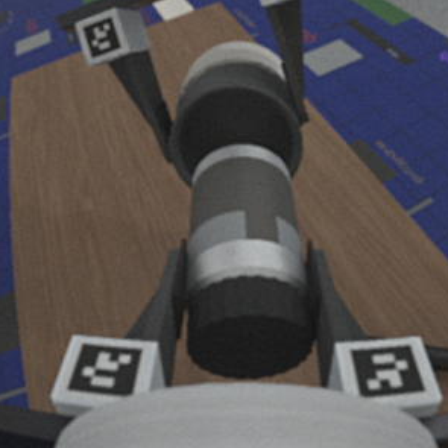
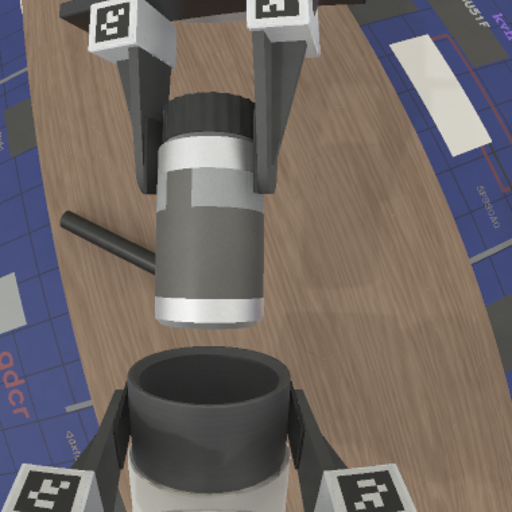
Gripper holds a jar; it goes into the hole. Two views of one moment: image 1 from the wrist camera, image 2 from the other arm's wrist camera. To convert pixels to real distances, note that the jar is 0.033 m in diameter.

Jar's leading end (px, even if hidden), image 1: (241, 180)
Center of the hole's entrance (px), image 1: (236, 148)
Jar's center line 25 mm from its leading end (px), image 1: (243, 232)
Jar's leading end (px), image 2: (208, 323)
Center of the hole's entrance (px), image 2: (208, 371)
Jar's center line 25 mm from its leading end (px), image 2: (209, 242)
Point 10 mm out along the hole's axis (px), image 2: (208, 339)
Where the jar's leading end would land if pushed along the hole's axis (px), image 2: (208, 363)
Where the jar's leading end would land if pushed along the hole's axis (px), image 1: (241, 163)

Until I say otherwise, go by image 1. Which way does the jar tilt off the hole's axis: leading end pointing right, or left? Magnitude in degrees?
3° left

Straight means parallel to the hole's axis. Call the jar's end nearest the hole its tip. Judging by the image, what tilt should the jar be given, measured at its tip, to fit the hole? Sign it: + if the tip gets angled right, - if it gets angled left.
3°

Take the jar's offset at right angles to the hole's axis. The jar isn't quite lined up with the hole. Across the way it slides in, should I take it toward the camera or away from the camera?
toward

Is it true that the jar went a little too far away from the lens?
Yes

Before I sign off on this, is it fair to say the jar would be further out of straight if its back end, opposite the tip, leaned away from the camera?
Yes

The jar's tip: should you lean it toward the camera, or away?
away

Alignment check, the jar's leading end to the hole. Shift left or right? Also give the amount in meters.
0.002 m left

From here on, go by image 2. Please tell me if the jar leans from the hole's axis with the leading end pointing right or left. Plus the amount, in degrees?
1° left
